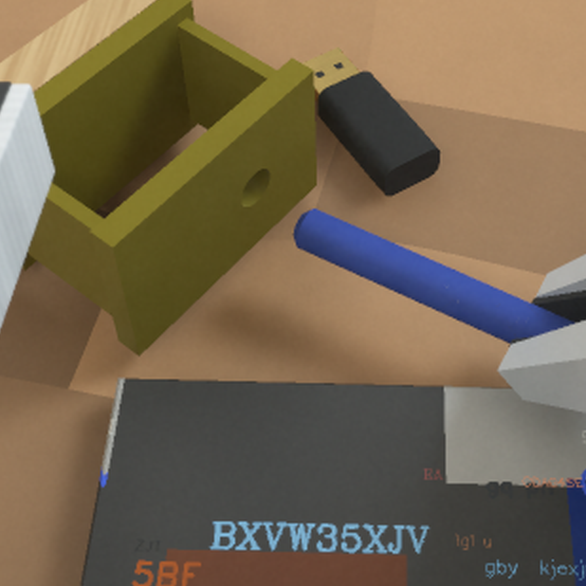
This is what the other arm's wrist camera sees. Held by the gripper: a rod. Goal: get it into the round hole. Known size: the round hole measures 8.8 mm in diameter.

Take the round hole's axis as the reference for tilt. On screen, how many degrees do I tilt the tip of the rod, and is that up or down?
8°, up
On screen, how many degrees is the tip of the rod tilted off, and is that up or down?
8°, down
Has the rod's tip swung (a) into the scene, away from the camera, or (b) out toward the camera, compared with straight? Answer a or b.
b
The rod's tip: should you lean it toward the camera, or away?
away
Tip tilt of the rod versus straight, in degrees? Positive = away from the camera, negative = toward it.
-6°
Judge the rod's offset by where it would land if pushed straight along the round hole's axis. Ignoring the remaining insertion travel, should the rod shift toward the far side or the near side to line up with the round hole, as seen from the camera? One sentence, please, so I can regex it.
It should shift toward the near side.
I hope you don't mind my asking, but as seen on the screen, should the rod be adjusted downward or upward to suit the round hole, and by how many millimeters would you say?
Upward, 1.5 mm
